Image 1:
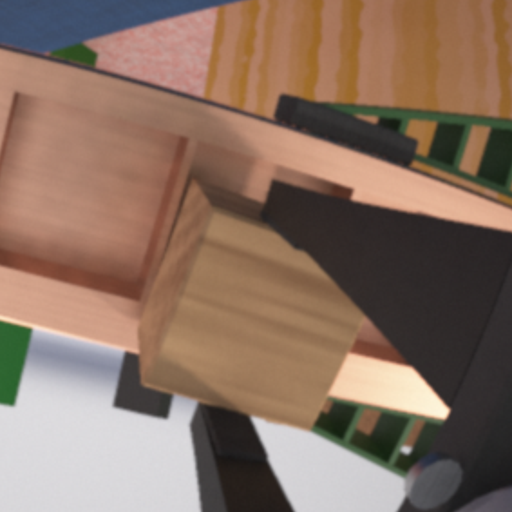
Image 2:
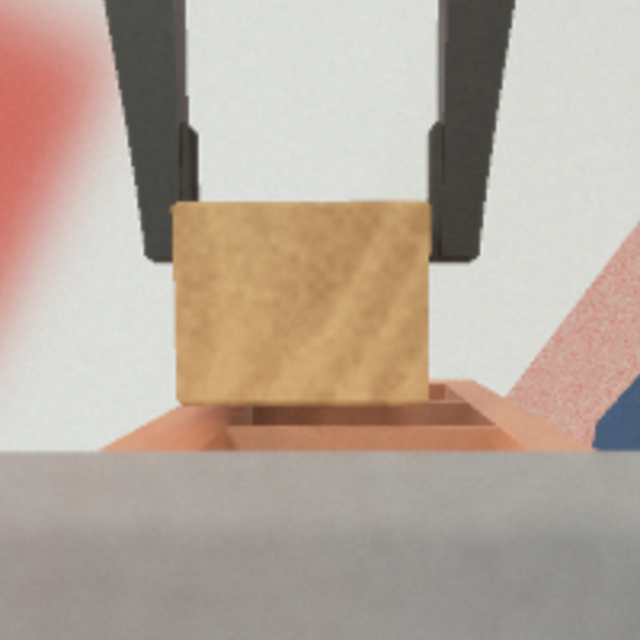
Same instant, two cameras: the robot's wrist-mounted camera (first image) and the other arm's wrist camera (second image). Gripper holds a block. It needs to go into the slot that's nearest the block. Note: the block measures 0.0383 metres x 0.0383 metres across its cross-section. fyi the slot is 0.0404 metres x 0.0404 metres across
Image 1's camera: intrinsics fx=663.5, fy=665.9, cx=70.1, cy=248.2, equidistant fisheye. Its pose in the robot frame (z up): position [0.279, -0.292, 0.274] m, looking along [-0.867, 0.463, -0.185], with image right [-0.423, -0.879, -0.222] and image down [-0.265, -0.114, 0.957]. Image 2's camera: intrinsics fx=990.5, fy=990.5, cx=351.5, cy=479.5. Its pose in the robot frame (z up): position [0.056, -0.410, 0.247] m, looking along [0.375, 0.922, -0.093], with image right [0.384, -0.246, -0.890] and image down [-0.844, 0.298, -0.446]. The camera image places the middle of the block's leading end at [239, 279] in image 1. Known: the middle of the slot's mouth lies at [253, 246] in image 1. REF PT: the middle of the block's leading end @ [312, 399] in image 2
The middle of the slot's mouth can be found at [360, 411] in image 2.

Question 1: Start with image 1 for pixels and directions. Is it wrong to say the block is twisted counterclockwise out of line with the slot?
Yes

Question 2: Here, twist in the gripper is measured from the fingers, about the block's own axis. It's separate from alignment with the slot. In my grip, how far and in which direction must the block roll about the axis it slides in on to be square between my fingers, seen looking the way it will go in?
4° counterclockwise

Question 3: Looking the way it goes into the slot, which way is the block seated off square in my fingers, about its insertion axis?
Clockwise

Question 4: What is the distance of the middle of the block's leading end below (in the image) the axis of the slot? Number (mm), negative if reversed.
7.6

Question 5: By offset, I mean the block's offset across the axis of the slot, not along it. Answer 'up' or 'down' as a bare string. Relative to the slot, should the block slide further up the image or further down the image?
up

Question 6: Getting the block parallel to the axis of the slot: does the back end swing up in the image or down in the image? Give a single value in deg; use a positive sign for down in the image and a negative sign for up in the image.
1
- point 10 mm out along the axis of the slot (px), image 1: [263, 259]
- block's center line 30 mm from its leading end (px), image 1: [266, 328]
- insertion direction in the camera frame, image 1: [0.03, -0.28, 0.96]
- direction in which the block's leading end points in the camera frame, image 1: [0.06, -0.28, 0.96]
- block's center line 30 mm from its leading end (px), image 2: [312, 219]
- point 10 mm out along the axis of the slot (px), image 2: [360, 352]
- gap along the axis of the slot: 1.9 mm
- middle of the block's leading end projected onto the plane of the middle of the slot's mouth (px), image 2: [312, 410]
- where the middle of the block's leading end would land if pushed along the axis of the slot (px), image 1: [237, 276]

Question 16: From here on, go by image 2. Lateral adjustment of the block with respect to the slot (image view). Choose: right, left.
Right
